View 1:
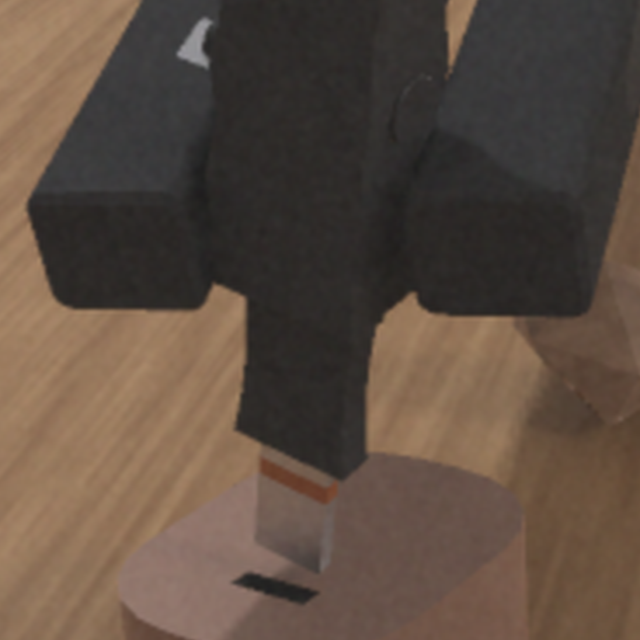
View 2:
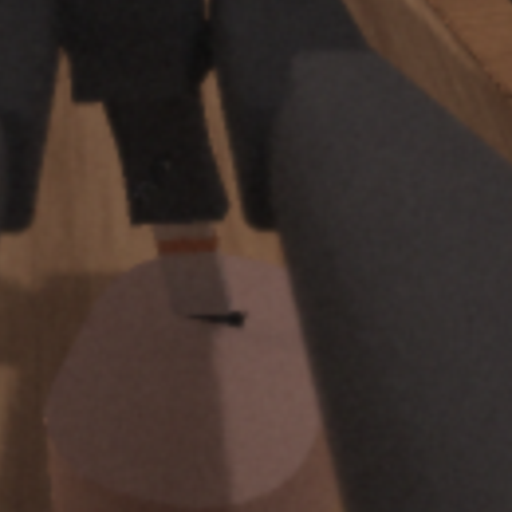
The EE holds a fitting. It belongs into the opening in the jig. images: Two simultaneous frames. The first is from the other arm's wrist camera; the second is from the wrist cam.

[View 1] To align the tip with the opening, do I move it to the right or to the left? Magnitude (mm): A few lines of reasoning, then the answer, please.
Tip at (291,554), opening at (275,587)
Gap along the axis ≈ 1.6 mm
Pushed straight in, it lands at (293,577)
Its miss has a component of 19.3 px to the right
Scale that way ≈ 15.74 px/mm
Offset = 19.3 / 15.74 = 1.2 mm
Final answer: left, 1.2 mm
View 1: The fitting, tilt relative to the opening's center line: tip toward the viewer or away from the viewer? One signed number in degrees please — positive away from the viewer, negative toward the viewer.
+14
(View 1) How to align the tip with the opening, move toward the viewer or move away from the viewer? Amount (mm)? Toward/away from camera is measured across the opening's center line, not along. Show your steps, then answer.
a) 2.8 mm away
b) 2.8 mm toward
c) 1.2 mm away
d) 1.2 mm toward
View 1: tip at (291,554), opening at (275,587)
View 2: tip at (203,311), opening at (211,314)
Let g be the gap along the axis, d the offset away from view 1's camera, and s the offset to the right in view 1
s ≈ 1.2 mm
In view 1 it looks 2.0 mm out along the axis: 0.88 g + 0.48 d = 2.0
In view 2 it looks 0.2 mm out along the axis: 0.76 g - 0.61 d - 0.24 s = 0.2
Solving: g = 1.6 mm, d = 1.2 mm
Final answer: d
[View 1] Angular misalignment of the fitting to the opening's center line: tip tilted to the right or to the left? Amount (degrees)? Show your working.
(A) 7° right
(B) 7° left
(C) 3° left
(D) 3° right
Tip at (291,554)
30 mm back along its center line: (323,144)
If it were straight, that would be at (255,97)
The difference has a component of 61.8 px to the right
At about 17.69 px/mm, that's 61.8 / 17.69 = 3.5 mm
Its tail end leans asin(3.5 / 30) = 7° that way, so its tip points to the left
Final answer: B
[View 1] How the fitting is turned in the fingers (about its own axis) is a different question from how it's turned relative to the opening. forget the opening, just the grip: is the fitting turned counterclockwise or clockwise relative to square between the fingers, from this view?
clockwise
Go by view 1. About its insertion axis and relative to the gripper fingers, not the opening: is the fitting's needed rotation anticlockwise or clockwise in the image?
anticlockwise
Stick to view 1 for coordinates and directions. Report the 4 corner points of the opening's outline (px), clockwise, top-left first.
(230,583), (248,571), (320,592), (303,605)
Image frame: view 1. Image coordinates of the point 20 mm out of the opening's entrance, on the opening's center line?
(250,293)
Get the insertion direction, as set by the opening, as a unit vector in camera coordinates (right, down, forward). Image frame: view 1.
[0.10, 0.91, 0.41]
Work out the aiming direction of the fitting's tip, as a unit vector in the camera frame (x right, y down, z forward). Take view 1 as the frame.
[-0.01, 0.79, 0.61]
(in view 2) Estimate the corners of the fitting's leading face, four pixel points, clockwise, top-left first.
(177,308), (233,307), (230,315), (173,316)
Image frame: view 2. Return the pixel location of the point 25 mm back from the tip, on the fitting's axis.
(137,33)
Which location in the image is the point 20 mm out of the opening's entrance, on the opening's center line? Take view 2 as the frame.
(207,114)
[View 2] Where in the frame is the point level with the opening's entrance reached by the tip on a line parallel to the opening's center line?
(203,327)
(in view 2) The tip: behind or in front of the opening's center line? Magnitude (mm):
in front, 1.6 mm
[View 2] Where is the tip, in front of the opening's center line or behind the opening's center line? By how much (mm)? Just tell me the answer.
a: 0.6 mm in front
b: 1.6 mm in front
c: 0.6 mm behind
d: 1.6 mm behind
b
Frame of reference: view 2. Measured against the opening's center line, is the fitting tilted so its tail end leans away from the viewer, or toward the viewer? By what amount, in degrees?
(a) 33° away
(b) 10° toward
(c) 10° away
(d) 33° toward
c
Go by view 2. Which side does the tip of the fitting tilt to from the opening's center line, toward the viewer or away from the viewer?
toward
